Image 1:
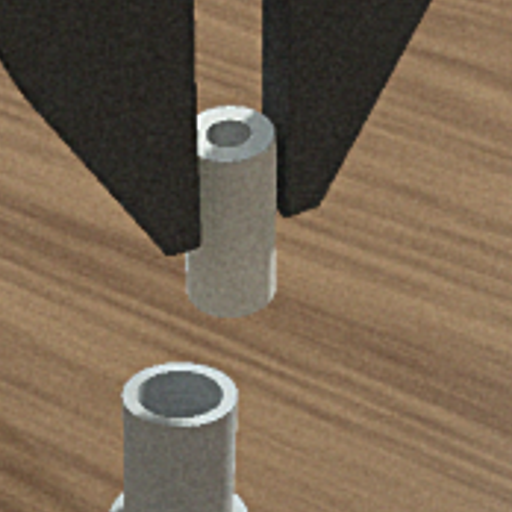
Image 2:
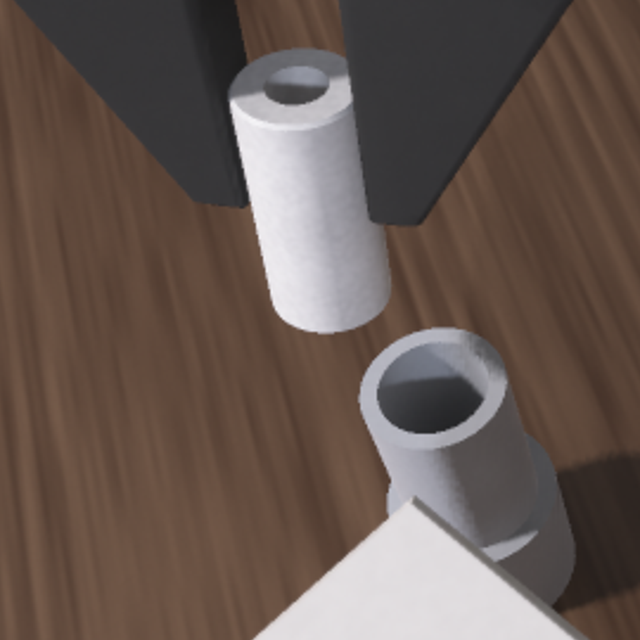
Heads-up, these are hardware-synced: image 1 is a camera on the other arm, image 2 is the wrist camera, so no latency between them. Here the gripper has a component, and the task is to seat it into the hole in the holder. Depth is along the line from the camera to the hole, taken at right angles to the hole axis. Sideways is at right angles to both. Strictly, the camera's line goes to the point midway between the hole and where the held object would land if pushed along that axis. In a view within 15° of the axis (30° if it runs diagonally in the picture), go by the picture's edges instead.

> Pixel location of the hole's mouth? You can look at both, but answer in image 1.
(179, 394)

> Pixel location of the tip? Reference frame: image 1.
(231, 288)

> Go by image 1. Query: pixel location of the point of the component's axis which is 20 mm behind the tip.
(228, 148)

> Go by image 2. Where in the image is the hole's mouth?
(432, 387)

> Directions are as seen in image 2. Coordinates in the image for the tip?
(331, 290)

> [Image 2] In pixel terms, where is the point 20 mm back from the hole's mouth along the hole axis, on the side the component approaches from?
(382, 249)

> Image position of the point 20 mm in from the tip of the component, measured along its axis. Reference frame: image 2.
(300, 106)

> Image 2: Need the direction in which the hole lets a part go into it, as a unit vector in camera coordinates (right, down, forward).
[0.14, 0.53, 0.83]

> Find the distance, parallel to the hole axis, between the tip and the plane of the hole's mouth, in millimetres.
13.6 mm

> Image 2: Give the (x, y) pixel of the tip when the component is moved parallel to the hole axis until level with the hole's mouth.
(369, 380)

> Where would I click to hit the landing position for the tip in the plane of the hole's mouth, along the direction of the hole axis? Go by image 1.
(227, 384)

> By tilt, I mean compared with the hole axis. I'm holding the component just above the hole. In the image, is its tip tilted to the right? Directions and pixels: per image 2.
No

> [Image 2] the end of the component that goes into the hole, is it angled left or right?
left

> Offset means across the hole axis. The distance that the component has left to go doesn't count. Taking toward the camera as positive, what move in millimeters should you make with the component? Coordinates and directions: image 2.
3.7 mm

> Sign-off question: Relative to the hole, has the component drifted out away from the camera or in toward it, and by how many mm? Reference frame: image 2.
Out away from the camera, 3.7 mm

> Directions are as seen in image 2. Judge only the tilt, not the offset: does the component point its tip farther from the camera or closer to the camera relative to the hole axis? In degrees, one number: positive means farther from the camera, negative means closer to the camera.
-4

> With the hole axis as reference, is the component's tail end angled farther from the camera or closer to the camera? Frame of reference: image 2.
Farther
